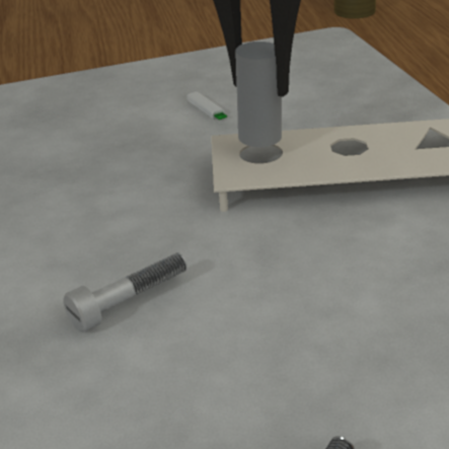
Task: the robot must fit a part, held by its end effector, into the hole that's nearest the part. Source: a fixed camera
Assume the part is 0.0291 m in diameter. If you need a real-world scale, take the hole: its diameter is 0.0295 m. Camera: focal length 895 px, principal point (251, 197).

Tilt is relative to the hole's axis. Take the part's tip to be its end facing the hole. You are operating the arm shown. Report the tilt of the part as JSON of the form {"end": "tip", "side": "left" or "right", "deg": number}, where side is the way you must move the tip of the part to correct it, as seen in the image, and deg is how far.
{"end": "tip", "side": "right", "deg": 1.7}

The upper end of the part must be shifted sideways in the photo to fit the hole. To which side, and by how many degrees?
Left, 1.7°

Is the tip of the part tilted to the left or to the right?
The tip is tilted to the left.
